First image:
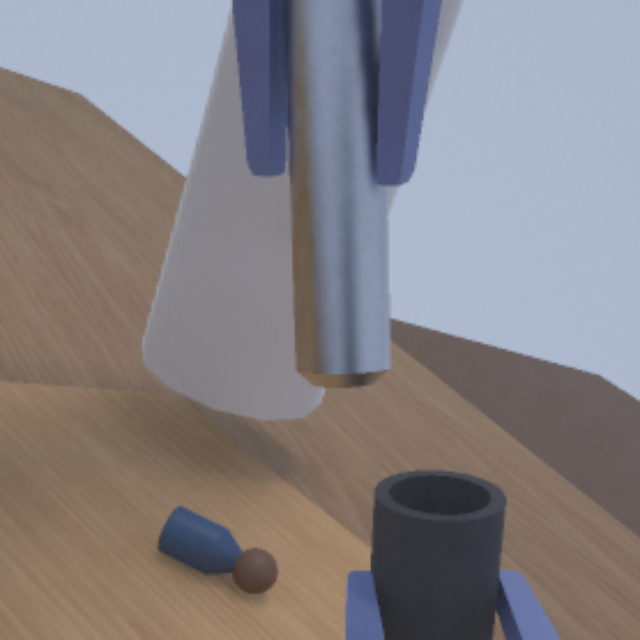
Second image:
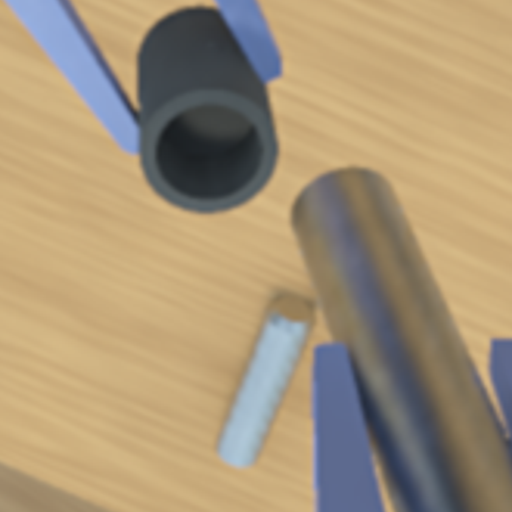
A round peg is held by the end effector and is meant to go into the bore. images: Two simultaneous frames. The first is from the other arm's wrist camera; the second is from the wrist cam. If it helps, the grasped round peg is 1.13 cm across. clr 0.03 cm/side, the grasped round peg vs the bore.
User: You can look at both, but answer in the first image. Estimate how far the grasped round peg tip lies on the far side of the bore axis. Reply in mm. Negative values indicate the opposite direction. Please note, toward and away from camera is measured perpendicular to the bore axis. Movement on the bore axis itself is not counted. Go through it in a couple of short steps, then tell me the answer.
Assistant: The first image: tip at [343, 383], bore at [439, 494]
The second image: tip at [339, 200], bore at [208, 153]
Let g be the gap along the axis, d the offset away from the first image's camera, and s the offset to the right in the first image
s ≈ -12.1 mm
In the first image it looks 12.4 mm out along the axis: 0.92 g + 0.39 d + 0.02 s = 12.4
In the second image it looks 6.5 mm out along the axis: 0.47 g + 0.85 d + 0.23 s = 6.5
Solving: g = 11.9 mm, d = 4.3 mm
Answer: 4.3
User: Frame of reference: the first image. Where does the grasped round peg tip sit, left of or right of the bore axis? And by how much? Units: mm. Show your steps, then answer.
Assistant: Tip at [343, 383], bore at [439, 494]
Gap along the axis ≈ 11.8 mm
Pushed straight in, it lands at [340, 474]
Its miss has a component of 100.8 px left
Scale that way ≈ 8.3 px/mm
Offset = 100.8 / 8.3 = 12.1 mm
Answer: 12.1 mm left
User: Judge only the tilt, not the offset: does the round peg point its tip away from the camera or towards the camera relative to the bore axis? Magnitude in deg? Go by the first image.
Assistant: 10 degrees towards
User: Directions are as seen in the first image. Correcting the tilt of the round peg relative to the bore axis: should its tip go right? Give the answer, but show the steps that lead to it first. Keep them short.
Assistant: Tip at [343, 383]
30 mm back along its center line: [337, 123]
If it were straight, that would be at [353, 122]
The difference has a component of 18.4 px left
At about 8.9 px/mm, that's 18.4 / 8.9 = 2.1 mm
Its tail end leans asin(2.1 / 30) = 4° that way, so its tip points right
Answer: no
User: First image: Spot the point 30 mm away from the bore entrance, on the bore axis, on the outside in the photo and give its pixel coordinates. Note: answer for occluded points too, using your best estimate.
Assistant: [458, 240]
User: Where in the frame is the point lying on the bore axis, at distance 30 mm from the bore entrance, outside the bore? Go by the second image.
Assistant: [225, 301]
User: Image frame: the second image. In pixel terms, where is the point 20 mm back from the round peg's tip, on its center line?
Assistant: [391, 327]
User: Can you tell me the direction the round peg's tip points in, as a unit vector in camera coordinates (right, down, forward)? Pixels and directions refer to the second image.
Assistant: [-0.15, -0.59, 0.79]
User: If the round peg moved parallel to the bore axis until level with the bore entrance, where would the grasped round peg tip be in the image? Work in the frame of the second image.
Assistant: [325, 148]
